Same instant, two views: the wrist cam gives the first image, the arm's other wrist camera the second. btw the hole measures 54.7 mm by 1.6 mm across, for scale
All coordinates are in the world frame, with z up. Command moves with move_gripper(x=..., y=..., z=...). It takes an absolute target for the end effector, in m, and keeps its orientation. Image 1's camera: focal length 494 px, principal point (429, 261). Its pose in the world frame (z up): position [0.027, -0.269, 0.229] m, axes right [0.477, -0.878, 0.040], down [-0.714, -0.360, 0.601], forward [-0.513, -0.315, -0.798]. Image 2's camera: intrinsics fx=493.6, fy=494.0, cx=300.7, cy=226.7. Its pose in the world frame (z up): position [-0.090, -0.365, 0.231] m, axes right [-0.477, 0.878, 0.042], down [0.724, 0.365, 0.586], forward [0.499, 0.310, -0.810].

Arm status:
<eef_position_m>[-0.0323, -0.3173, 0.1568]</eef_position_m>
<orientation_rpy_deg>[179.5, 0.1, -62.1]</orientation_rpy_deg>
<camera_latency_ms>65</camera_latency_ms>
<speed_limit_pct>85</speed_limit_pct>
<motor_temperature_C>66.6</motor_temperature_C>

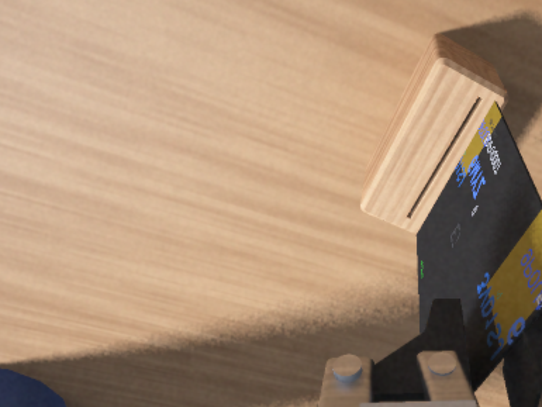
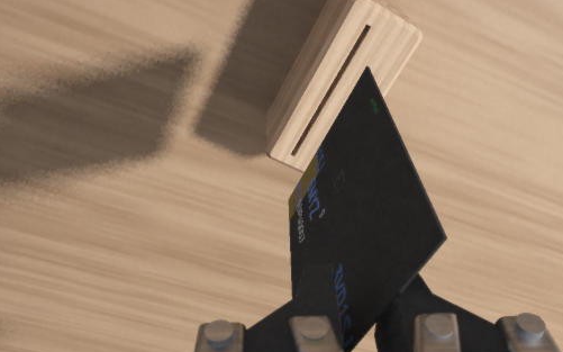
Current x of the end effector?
-0.0323 m
